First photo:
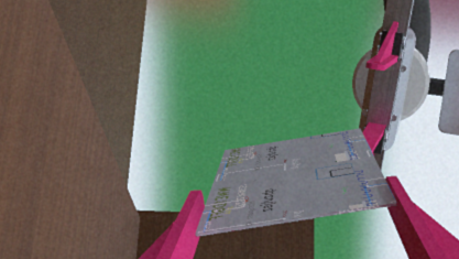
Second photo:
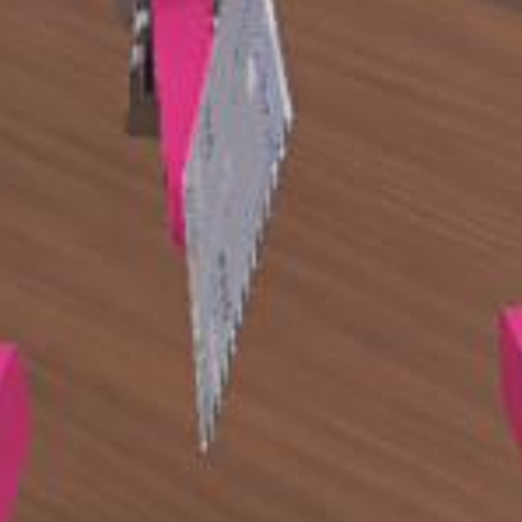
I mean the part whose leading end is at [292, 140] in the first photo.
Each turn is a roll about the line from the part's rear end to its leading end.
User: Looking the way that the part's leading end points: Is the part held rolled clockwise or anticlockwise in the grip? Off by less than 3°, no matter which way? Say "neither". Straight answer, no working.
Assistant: anticlockwise
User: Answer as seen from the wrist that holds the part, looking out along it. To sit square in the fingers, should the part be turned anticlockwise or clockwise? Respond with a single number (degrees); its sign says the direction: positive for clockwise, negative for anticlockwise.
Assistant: +5
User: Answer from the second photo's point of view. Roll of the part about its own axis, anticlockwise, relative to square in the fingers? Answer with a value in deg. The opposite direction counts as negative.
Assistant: -5
